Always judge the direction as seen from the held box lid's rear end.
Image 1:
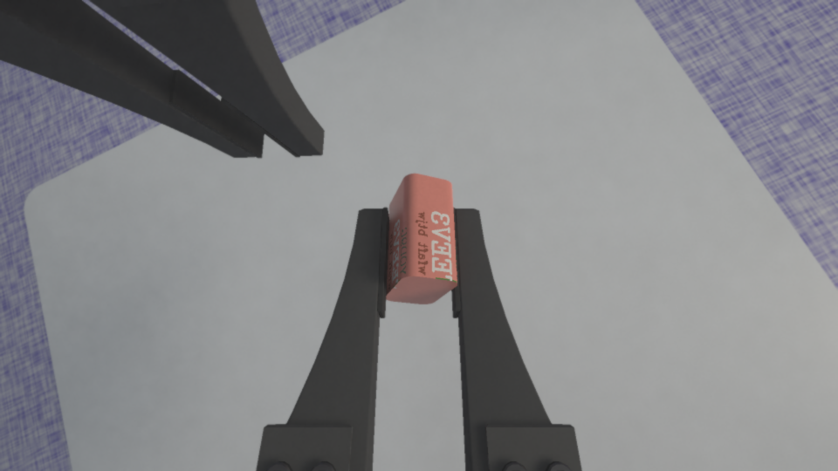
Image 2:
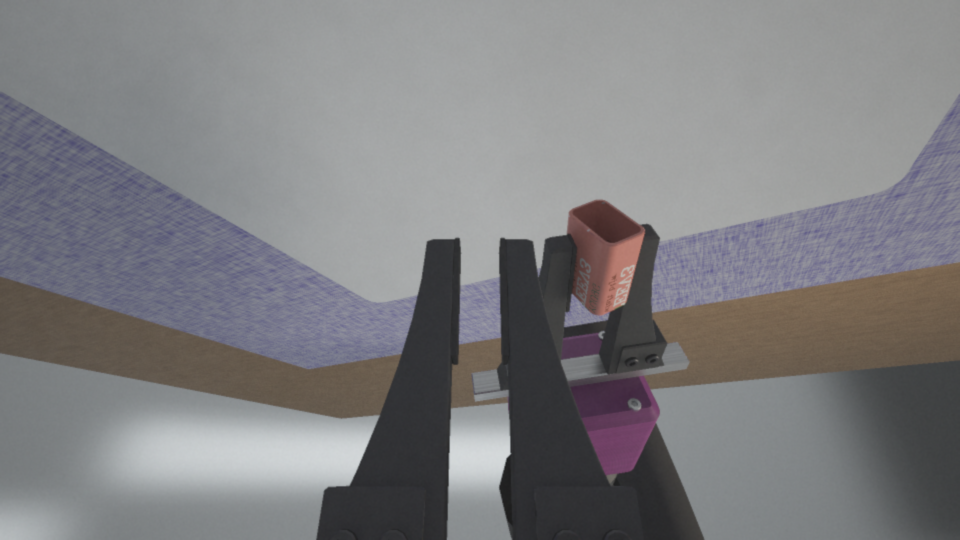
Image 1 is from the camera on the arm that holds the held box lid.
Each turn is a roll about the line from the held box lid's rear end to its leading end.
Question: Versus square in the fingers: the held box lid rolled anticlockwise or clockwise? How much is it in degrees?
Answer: 20° clockwise
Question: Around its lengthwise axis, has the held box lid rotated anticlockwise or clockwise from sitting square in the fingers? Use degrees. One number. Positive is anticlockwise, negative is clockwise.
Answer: -20
